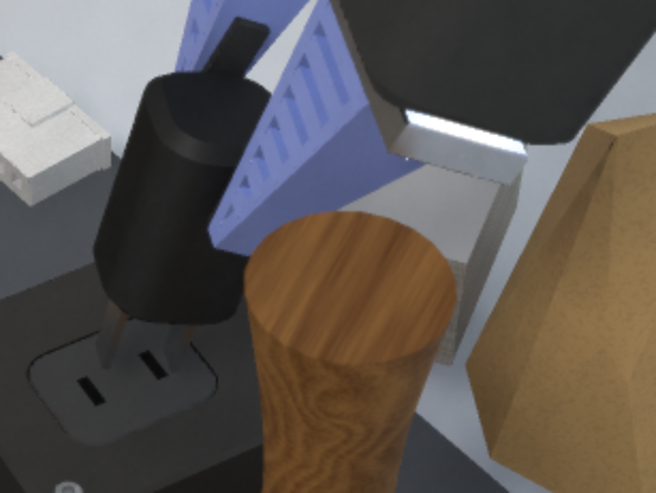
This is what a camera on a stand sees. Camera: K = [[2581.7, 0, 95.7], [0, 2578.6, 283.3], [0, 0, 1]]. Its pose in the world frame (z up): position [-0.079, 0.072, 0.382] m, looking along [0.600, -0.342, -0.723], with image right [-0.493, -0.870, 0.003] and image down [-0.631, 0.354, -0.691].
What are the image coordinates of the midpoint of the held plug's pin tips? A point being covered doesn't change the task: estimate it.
x=136, y=359
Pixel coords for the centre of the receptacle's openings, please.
x=122, y=378
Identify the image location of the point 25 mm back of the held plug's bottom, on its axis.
x=174, y=252
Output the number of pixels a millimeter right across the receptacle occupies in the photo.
5.6
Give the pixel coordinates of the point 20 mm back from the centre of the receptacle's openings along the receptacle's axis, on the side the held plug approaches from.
x=123, y=300
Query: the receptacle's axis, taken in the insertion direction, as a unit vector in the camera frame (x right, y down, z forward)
[0.00, 0.69, 0.72]
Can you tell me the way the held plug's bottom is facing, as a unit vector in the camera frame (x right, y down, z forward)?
[-0.25, 0.75, 0.62]
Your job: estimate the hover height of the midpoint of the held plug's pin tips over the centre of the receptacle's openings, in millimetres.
6.8
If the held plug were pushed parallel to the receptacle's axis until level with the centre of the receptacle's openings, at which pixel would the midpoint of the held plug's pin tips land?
x=135, y=385
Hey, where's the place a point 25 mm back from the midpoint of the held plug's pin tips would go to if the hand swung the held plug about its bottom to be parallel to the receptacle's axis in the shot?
x=138, y=260
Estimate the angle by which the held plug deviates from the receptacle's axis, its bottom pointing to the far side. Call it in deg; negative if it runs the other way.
-7.2
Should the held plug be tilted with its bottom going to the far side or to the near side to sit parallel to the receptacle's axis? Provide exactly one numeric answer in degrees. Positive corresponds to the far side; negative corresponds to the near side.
7.2
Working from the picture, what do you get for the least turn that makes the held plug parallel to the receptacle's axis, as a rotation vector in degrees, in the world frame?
[-16, 1, 0]
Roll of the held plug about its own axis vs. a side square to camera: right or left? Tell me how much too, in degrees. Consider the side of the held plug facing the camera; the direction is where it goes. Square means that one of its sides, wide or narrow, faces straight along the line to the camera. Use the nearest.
24.5° right
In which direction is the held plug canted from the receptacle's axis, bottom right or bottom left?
left
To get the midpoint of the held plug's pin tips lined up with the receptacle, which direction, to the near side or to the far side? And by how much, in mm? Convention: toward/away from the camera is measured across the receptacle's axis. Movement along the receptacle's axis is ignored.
1.7 mm to the far side
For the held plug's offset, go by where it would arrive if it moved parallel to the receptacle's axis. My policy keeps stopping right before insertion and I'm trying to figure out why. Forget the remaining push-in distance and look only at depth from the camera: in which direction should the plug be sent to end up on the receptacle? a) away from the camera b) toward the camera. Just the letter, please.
a
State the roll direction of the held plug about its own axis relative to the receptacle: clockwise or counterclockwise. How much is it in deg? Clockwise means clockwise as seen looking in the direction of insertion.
19.1° clockwise
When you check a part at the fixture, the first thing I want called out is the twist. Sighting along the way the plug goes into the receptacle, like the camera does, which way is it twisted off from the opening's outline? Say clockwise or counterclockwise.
clockwise
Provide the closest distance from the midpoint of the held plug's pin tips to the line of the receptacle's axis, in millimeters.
2.9
